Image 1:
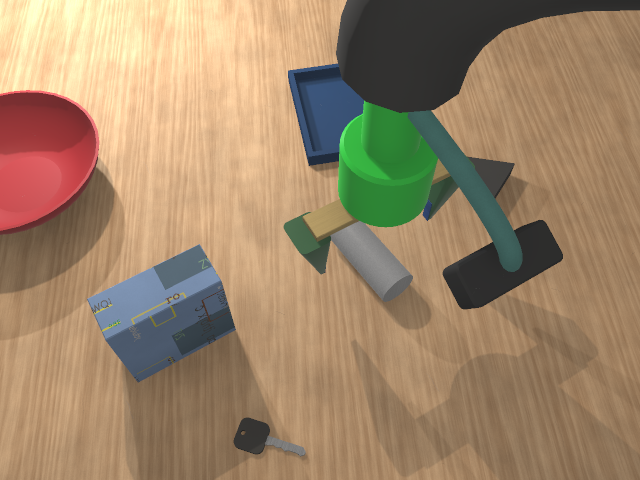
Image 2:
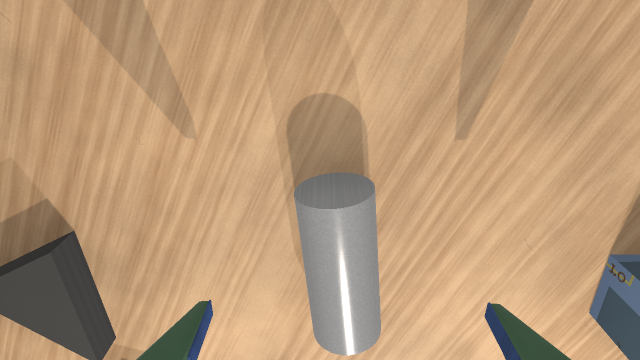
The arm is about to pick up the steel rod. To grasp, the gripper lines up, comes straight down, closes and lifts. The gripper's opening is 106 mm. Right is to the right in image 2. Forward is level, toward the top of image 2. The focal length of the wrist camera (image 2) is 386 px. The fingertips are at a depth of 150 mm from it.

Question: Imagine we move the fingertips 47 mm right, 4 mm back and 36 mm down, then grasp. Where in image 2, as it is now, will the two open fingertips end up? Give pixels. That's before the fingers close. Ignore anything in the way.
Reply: (330, 259) and (554, 261)

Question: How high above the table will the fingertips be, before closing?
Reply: 16 mm

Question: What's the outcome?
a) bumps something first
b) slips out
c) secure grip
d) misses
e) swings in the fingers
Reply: a

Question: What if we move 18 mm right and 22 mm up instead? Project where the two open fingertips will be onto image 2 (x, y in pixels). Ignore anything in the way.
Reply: (249, 353) and (565, 356)

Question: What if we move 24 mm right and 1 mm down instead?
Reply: (273, 305) and (546, 308)
